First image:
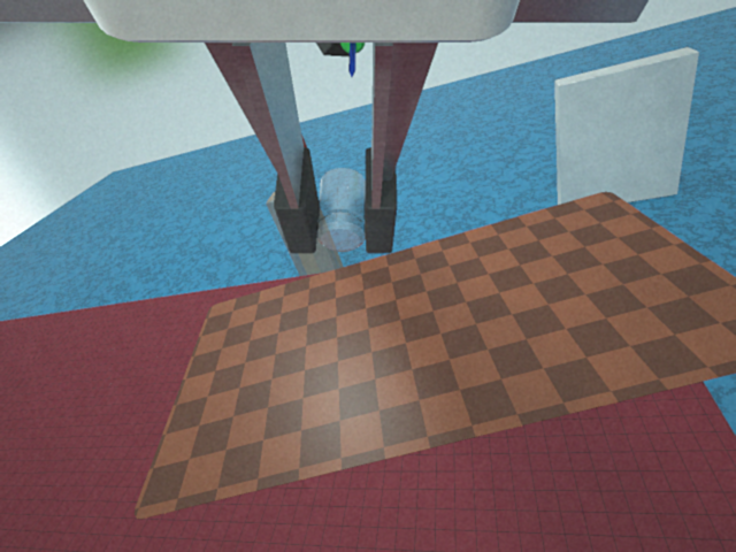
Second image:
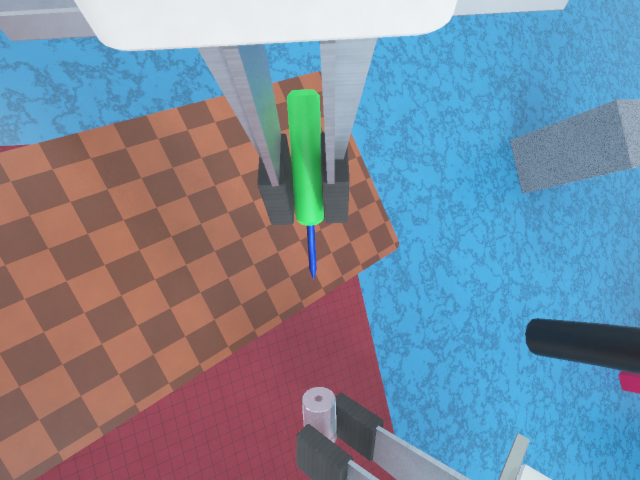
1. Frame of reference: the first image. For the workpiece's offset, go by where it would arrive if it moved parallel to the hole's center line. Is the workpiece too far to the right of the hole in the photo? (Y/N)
Y
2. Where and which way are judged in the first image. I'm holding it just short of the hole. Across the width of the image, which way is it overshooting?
To the right.
